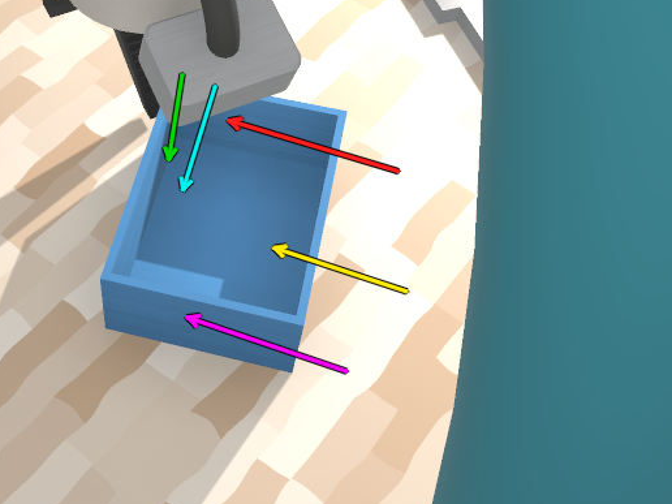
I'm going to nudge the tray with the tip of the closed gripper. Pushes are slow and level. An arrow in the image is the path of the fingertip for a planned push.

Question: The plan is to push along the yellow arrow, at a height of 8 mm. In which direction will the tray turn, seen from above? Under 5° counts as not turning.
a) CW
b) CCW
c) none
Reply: c
